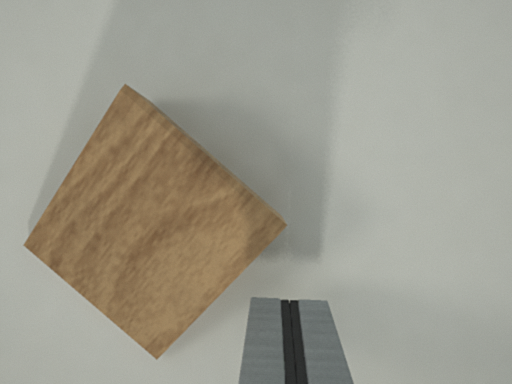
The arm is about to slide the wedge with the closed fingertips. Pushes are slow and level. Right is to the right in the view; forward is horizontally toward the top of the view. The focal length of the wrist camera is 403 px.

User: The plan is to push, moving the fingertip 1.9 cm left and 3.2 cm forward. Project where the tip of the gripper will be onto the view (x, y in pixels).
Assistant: [218, 212]

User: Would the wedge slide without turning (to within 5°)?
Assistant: No

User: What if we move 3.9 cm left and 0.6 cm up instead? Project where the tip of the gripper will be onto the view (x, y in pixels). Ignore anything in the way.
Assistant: [144, 333]

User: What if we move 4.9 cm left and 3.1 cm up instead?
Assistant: [62, 381]
